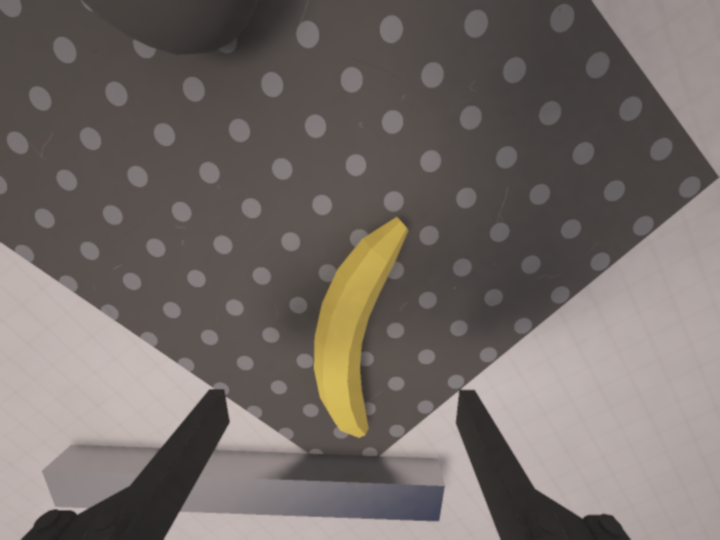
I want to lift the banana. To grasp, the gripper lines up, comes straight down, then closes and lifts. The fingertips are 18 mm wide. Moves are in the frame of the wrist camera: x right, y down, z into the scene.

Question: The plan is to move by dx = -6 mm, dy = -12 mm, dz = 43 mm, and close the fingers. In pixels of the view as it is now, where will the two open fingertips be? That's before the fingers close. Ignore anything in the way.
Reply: (251, 350) and (421, 350)

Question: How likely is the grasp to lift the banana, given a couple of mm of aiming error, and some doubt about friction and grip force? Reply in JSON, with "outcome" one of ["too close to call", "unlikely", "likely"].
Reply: {"outcome": "likely"}
